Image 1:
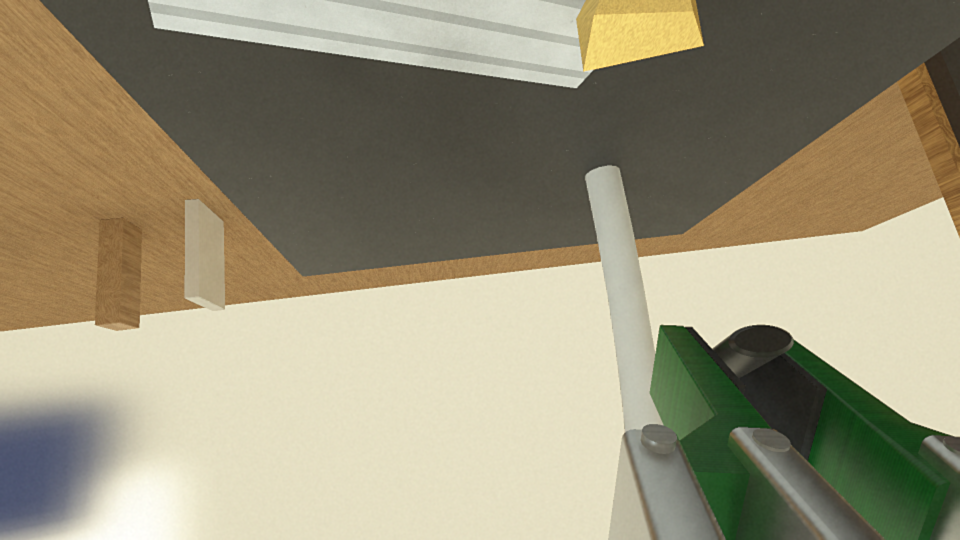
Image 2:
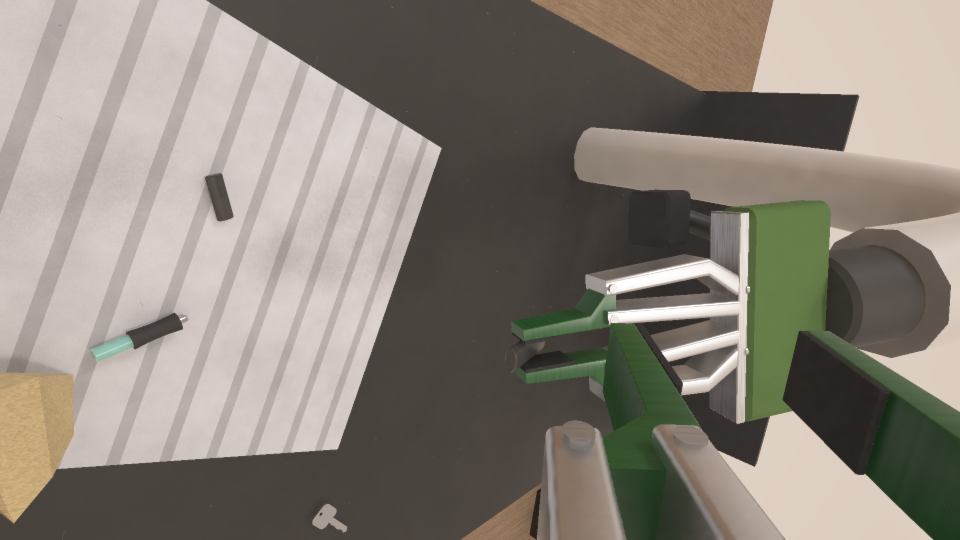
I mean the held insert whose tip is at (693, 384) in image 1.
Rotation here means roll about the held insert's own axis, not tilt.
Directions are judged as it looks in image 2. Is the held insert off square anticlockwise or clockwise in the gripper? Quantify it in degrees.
Clockwise, 8°
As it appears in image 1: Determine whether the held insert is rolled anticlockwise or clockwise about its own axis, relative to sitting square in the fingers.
Anticlockwise
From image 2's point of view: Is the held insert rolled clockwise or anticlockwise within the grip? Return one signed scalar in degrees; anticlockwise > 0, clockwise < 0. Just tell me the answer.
-8
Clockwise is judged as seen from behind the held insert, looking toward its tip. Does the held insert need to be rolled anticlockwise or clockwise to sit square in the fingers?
Clockwise
